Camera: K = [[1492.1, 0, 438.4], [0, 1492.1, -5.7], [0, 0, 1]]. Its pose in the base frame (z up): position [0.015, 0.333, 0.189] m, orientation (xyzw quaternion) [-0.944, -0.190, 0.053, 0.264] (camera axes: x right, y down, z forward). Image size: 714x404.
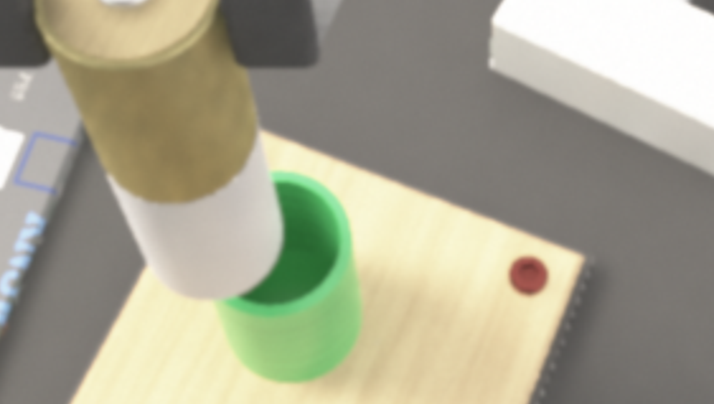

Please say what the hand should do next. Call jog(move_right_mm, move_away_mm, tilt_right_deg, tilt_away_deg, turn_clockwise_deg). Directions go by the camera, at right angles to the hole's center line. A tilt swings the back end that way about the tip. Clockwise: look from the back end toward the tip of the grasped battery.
jog(6.0, 1.1, 0, 0, 0)
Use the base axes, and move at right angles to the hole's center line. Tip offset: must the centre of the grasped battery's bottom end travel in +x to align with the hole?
Yes
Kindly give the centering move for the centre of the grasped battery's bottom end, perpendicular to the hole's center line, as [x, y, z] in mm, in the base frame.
[3.7, 4.8, 0.0]
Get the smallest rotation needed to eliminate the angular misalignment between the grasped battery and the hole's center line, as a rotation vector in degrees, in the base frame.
[0, 0, 0]
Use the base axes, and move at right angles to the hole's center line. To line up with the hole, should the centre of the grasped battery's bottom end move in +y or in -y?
+y
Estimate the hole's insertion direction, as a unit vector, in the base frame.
[0.00, 0.00, -1.00]
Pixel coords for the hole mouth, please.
(274,241)
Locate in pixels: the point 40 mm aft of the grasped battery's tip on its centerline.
(149,48)
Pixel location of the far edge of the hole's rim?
(256,183)
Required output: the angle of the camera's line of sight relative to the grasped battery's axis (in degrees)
24 deg
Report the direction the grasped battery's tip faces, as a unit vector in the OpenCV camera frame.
[0.00, 0.52, 0.86]
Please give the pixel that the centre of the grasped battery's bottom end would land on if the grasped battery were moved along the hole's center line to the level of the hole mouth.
(224,267)
